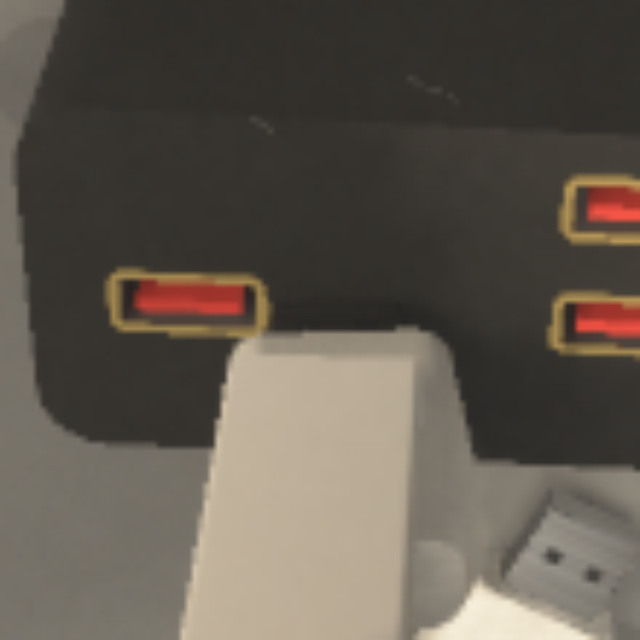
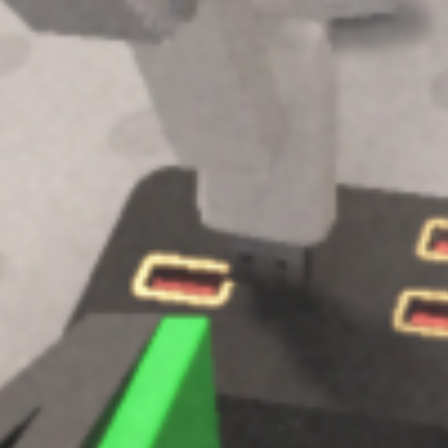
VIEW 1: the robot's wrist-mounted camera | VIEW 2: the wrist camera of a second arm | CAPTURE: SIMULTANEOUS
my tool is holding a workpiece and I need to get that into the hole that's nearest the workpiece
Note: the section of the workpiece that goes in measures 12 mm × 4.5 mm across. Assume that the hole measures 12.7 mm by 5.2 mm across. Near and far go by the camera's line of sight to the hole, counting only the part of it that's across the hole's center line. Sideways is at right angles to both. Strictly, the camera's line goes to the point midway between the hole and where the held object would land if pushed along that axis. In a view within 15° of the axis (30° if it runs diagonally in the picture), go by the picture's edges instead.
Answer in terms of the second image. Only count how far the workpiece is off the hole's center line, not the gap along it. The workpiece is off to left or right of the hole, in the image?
Right
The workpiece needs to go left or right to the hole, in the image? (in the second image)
Left
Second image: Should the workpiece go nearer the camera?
No
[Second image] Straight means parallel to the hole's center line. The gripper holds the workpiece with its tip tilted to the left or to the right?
The tip is tilted to the left.
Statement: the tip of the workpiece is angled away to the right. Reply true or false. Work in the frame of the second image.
false
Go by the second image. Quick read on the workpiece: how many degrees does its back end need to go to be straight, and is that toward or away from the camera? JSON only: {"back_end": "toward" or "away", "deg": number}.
{"back_end": "toward", "deg": 8}
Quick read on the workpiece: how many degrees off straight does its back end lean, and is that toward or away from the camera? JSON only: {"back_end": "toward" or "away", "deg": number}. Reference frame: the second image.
{"back_end": "away", "deg": 8}
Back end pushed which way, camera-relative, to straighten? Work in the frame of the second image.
Toward the camera.
